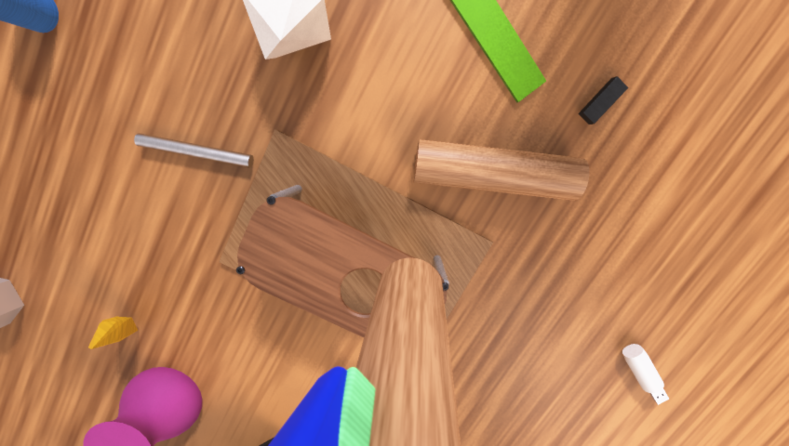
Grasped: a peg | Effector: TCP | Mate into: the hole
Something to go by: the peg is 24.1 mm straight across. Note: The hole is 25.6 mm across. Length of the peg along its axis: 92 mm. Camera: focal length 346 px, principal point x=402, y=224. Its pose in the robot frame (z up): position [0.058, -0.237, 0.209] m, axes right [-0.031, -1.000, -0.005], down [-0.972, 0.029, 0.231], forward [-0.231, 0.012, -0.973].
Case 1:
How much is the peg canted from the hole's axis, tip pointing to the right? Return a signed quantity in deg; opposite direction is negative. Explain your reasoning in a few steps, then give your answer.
Tip at x=410, y=287
50 mm back along its center line: x=403, y=381
If it were straight, that would be at x=414, y=371
The difference has a component of 9.3 px to the left
At about 4.13 px/mm, that's 9.3 / 4.13 = 2.3 mm
Its back end leans asin(2.3 / 50) = 3° that way, so its tip points to the right
=> 3

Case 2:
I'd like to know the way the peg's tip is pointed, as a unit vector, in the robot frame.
[0.05, -0.05, -1.00]

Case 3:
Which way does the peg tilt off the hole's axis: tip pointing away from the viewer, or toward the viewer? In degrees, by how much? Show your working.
If it were straight, the peg would be seen about 24° from end-on
It's seen about 27° from end-on
Its back end leans 27 - 24 = 3° away from the viewer, so its tip points toward the viewer
=> 3° toward

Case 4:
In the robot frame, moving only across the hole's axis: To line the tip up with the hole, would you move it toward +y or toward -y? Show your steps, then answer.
Move to the right ≈ -19.5 mm, along [-0.17, -0.99, 0.00]
Move away from the viewer ≈ 23.9 mm, along [-0.99, 0.17, 0.00]
y: -19.5 × -0.99 + 23.9 × 0.17 = 23.4 mm
=> +y

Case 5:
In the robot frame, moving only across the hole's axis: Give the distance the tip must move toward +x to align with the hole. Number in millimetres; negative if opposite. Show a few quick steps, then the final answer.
Move to the right ≈ -19.5 mm, along [-0.17, -0.99, 0.00]
Move away from the viewer ≈ 23.9 mm, along [-0.99, 0.17, 0.00]
x: -19.5 × -0.17 + 23.9 × -0.99 = -20.3 mm
=> -20.3

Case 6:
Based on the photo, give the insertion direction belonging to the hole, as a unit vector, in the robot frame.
[0.00, 0.00, -1.00]

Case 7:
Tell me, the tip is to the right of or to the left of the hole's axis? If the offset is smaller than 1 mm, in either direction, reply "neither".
Right

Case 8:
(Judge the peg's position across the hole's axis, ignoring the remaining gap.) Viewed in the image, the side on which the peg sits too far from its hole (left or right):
Right

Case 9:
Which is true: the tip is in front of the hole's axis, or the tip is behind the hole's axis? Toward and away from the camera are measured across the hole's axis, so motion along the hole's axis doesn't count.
In front

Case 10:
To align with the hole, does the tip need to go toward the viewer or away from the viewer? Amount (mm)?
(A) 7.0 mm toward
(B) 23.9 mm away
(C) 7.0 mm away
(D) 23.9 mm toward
B
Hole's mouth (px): x=364, y=293
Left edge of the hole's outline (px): x=339, y=289
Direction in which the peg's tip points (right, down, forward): [0.06, -0.28, 0.96]
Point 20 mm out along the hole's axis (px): x=359, y=311
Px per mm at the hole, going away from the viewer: 1.8
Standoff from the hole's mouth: 40.5 mm
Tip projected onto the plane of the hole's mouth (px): x=409, y=253
